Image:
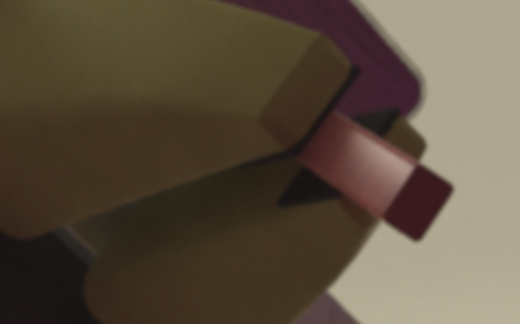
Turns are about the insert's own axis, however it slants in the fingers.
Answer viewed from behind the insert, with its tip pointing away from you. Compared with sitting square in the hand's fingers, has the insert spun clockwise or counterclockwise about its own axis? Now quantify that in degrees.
12° clockwise
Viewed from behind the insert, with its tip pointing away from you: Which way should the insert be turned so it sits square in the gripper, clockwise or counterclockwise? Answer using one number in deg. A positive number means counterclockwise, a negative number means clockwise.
12
